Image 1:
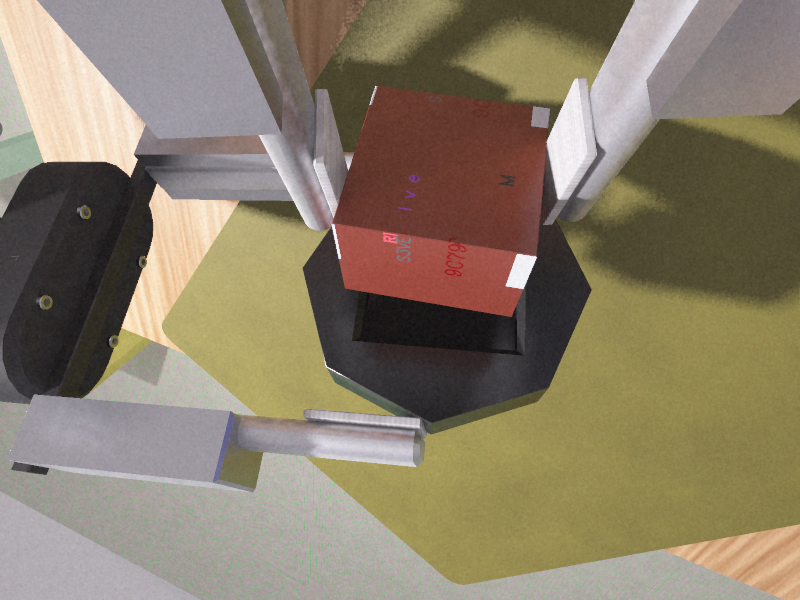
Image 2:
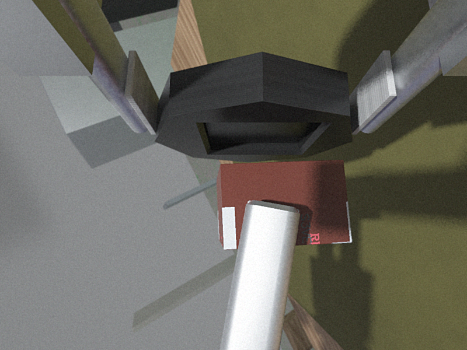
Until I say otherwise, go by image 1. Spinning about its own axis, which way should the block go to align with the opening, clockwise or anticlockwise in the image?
It should go anticlockwise.
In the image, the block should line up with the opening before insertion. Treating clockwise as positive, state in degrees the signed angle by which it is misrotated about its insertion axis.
+5°
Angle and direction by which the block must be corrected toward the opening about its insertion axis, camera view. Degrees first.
5° counterclockwise
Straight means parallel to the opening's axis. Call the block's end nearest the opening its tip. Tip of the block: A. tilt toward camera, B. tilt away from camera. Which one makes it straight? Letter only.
B
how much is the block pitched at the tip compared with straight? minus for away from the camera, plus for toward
+3°
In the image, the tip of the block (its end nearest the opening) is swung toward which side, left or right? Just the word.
left
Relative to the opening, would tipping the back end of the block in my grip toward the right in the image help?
No
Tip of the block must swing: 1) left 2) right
2
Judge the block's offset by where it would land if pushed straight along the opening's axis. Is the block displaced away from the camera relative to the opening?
Yes
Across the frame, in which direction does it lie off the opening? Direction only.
left
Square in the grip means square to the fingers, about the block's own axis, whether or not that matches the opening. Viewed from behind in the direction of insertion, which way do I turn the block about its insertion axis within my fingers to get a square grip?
Anticlockwise
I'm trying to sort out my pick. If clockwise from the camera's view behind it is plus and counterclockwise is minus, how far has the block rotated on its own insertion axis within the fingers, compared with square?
12°
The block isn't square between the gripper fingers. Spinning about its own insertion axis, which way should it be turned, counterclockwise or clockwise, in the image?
counterclockwise
